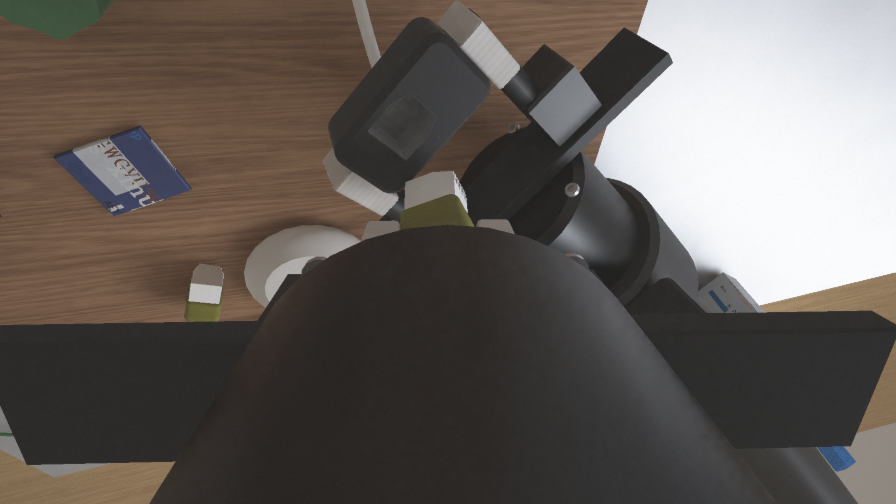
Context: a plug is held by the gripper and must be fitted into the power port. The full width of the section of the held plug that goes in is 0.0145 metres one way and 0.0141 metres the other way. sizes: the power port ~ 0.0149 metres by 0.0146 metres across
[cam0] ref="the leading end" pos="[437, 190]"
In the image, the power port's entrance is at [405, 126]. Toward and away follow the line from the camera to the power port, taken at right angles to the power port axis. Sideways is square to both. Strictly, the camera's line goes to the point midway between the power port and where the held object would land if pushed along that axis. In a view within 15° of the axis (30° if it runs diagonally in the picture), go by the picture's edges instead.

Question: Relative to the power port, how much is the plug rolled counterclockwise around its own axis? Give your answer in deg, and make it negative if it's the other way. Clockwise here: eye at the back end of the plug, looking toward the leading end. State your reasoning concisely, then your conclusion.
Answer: Across its leading end, its midline runs from [415, 198] to [459, 182]
Matched to the power port, that would run from [420, 203] to [455, 177]
So it's rolled about 20° clockwise
=> -20

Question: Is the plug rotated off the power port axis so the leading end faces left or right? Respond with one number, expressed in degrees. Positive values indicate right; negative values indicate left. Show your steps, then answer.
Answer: Leading end at [437, 190]
10 mm back along its center line: [438, 212]
If it were straight, that would be at [447, 208]
The difference has a component of 10.2 px left
At about 3.49 px/mm, that's 10.2 / 3.49 = 2.9 mm
Its back end leans asin(2.9 / 10) = 17° that way, so its leading end points right
=> 17

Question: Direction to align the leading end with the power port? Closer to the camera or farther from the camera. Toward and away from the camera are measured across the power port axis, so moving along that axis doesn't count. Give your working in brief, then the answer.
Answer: Leading end at [437, 190], power port at [405, 126]
Gap along the axis ≈ 3.5 mm
Pushed straight in, it lands at [434, 184]
Its miss has a component of 65.0 px farther from the camera
Scale that way ≈ 2.99 px/mm
Offset = 65.0 / 2.99 = 21.7 mm
=> Closer

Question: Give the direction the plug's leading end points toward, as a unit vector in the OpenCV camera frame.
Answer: [-0.02, -0.73, 0.68]
